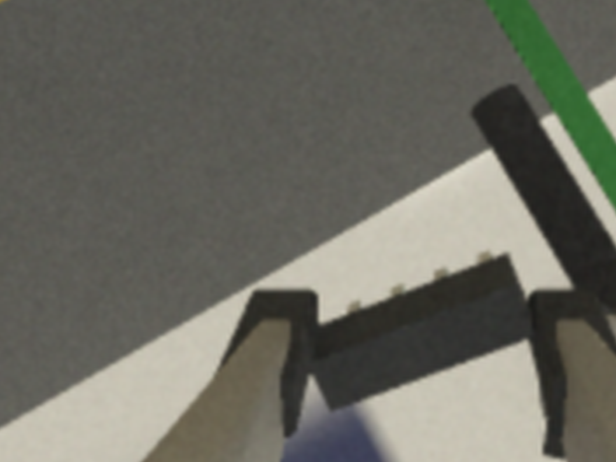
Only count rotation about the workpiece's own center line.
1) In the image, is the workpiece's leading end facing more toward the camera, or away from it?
Away
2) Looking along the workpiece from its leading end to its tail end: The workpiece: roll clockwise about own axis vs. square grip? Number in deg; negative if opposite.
+23
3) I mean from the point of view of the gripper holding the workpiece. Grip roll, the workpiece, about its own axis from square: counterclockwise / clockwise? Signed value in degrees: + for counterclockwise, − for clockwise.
+23
